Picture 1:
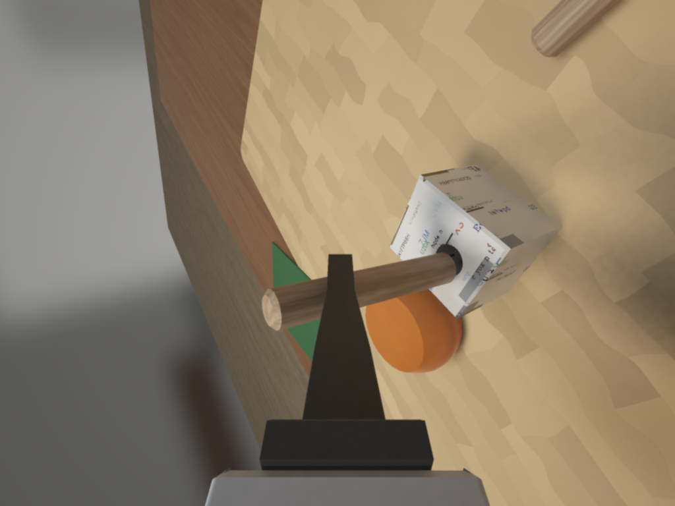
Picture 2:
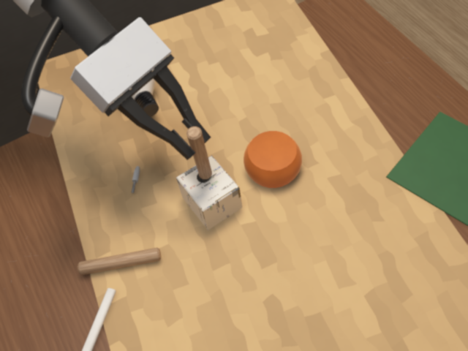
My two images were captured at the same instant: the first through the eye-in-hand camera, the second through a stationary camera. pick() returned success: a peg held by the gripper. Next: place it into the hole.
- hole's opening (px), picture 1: x=448, y=260
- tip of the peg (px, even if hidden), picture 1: x=446, y=267
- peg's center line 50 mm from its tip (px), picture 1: x=367, y=286
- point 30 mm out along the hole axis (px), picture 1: x=406, y=276
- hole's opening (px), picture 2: x=203, y=176
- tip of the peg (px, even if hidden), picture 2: x=205, y=174
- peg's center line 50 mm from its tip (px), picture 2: x=199, y=153
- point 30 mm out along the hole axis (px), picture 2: x=200, y=162
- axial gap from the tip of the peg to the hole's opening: 0.8 mm
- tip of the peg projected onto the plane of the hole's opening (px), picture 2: x=205, y=174
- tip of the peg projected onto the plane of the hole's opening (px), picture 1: x=447, y=267

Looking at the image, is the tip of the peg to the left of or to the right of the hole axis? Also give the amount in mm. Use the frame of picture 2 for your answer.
right, 3.1 mm

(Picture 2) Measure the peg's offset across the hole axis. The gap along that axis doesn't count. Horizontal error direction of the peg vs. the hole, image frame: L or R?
R

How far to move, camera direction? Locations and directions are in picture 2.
2.7 mm toward the camera.

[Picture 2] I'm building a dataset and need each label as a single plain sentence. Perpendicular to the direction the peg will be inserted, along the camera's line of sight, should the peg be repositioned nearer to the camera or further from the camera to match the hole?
It should be repositioned nearer to the camera.

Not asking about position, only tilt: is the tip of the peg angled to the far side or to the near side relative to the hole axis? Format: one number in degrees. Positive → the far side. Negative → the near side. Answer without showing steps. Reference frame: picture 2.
+6

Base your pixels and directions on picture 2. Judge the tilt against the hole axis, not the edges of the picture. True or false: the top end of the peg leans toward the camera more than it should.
True

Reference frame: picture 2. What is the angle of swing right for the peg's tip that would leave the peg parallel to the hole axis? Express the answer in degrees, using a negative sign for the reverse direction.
-1

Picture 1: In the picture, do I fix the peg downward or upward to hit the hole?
Fix it upward in the picture.

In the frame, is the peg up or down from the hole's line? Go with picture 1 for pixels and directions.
It's down from the line in the frame.
